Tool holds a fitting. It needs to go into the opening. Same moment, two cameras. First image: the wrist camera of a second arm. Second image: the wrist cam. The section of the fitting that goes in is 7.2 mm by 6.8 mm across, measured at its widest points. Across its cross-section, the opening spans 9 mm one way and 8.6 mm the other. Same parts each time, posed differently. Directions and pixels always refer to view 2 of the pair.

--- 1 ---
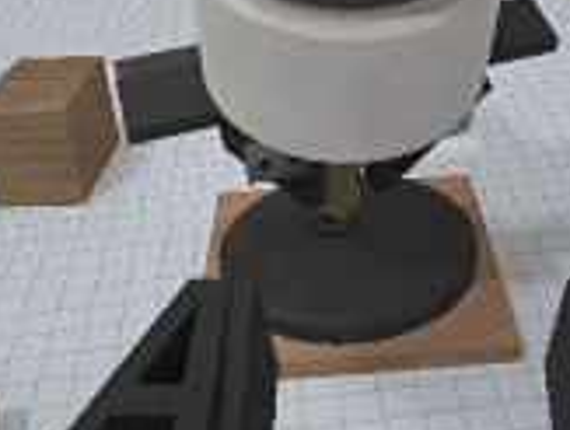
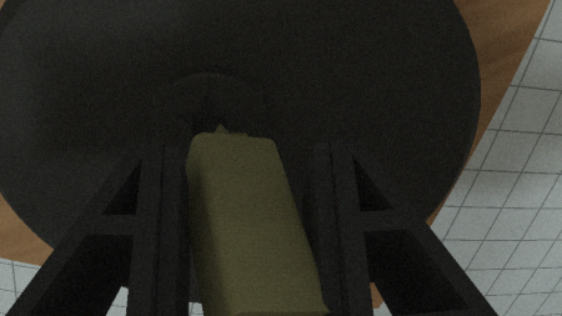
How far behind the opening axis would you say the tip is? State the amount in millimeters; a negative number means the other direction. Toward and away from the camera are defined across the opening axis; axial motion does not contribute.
+2.4

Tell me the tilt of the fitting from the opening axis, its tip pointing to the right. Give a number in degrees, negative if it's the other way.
-8

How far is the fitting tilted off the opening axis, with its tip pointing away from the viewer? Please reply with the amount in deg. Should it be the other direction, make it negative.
+1
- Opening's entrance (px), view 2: (208,121)

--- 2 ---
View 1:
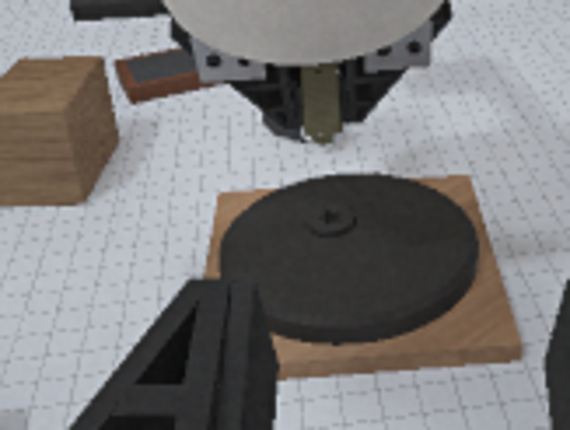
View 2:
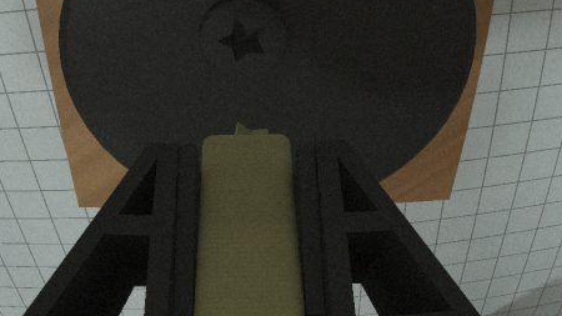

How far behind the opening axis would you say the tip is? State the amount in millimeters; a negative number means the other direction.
0.0

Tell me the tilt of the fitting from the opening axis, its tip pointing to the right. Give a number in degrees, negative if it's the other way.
0

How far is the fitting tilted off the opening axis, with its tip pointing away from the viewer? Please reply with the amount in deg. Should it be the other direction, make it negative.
0
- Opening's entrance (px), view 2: (243,40)
